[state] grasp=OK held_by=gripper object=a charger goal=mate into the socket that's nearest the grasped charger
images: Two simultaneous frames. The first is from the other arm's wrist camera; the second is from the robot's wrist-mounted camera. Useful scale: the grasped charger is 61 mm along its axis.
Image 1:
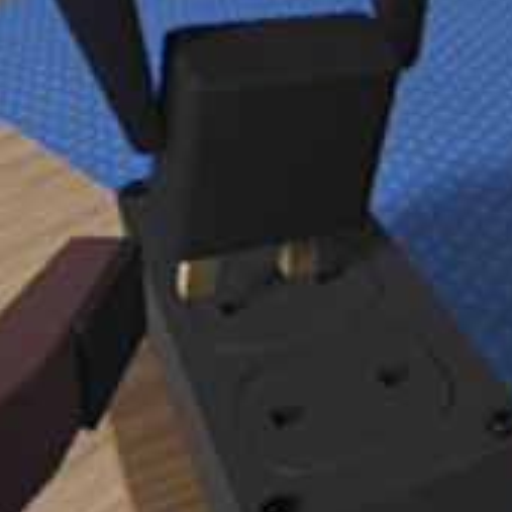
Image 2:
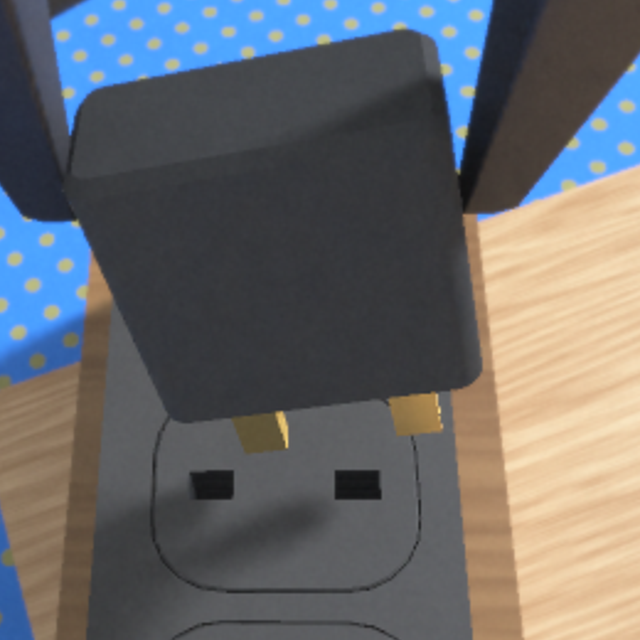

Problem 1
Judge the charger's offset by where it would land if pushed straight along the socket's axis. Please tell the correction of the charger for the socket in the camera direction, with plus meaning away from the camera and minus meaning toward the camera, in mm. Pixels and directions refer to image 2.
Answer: -4.5 mm

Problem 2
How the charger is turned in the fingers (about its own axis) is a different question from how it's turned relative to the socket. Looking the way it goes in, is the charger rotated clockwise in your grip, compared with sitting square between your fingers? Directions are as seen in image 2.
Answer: Yes

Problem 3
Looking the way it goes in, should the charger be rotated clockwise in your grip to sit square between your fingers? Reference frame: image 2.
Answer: No

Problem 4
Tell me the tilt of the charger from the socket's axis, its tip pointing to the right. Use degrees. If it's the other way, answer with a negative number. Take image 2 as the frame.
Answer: 10

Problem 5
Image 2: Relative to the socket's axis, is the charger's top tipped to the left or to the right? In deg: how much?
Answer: left, 10 degrees

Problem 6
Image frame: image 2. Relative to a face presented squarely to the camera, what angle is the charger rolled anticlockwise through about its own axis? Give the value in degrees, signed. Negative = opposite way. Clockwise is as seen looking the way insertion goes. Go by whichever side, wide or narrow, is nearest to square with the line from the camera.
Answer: -11

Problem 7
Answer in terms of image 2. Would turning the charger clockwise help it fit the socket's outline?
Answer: Yes.

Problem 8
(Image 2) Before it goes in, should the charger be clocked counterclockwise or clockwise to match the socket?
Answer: clockwise

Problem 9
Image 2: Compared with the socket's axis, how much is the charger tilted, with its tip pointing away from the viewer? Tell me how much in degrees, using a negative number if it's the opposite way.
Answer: -14

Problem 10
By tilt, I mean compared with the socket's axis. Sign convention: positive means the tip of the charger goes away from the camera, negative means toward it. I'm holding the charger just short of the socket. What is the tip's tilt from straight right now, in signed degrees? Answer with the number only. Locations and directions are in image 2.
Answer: -14

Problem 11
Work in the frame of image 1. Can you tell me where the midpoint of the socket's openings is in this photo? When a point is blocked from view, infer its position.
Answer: (285, 290)

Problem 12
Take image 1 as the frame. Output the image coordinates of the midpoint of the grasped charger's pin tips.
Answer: (247, 279)

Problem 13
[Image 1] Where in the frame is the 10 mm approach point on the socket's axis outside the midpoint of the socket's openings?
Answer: (279, 252)

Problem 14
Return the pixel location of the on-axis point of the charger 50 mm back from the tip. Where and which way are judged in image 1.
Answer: (278, 91)

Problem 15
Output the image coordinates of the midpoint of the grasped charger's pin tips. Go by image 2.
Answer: (341, 433)

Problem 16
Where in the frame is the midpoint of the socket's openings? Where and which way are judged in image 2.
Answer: (283, 484)

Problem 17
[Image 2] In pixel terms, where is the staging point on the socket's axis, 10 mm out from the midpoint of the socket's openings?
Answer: (281, 461)

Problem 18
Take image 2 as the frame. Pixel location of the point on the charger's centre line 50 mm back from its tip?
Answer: (268, 179)

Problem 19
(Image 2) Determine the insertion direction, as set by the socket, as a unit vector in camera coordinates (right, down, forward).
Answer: [0.10, 0.50, 0.86]

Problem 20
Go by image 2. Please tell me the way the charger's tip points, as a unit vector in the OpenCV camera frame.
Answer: [0.26, 0.68, 0.69]

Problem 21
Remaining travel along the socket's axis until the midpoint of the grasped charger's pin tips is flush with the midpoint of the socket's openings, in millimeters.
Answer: 9.1 mm

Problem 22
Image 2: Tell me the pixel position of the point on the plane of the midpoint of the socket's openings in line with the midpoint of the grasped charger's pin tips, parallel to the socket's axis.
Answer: (341, 456)

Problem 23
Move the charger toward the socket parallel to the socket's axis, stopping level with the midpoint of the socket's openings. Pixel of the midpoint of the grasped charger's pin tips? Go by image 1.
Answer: (252, 314)
